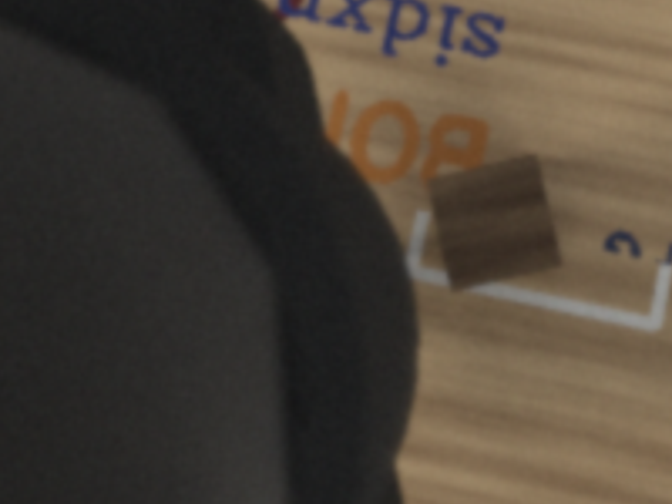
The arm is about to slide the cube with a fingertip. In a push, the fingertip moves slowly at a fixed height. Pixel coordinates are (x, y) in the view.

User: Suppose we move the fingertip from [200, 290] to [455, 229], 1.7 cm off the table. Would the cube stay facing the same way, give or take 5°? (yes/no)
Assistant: yes
